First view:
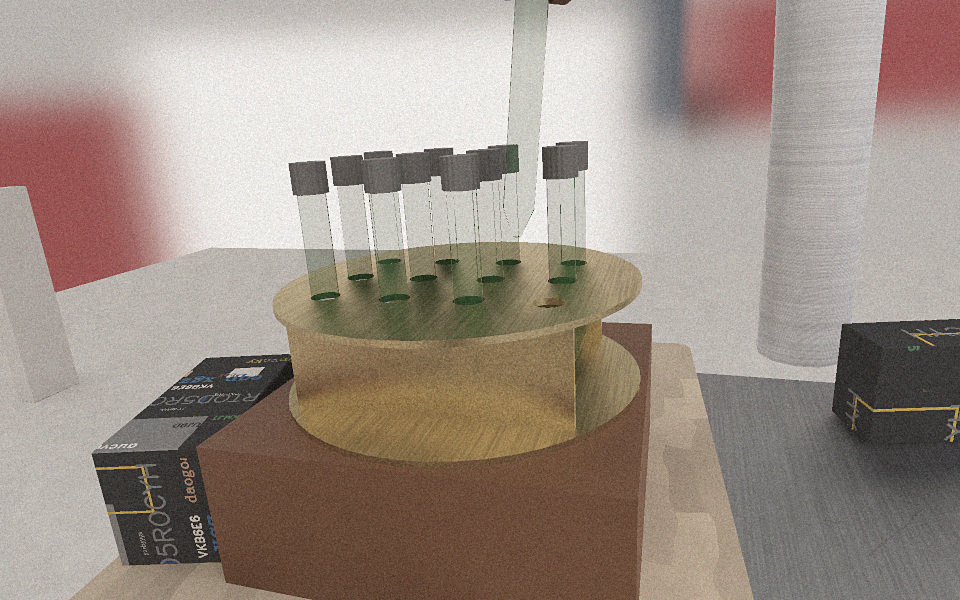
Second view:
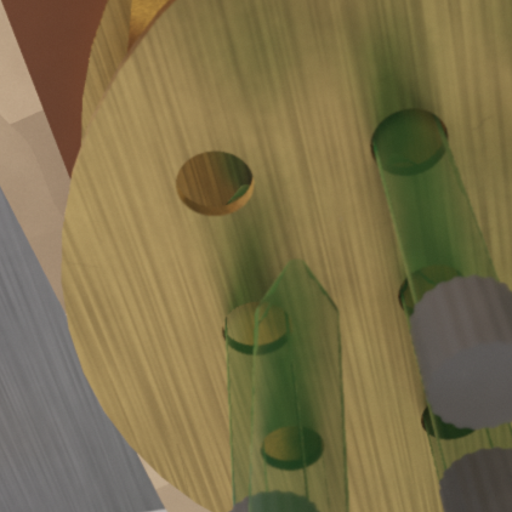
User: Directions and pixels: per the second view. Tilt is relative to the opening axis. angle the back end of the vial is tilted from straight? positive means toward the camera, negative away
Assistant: -5°
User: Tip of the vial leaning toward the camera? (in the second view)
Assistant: Yes
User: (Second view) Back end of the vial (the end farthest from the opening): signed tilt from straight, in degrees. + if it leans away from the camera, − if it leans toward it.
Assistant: 5°
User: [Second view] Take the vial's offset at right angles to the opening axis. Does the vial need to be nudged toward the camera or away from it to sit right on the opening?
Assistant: Away from it
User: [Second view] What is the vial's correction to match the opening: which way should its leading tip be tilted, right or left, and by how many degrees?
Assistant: Left, 5 degrees
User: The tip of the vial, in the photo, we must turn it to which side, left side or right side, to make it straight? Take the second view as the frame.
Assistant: left
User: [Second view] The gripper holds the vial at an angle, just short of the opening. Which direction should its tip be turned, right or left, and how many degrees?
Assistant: Left, 5 degrees
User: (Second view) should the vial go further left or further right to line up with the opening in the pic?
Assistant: further left
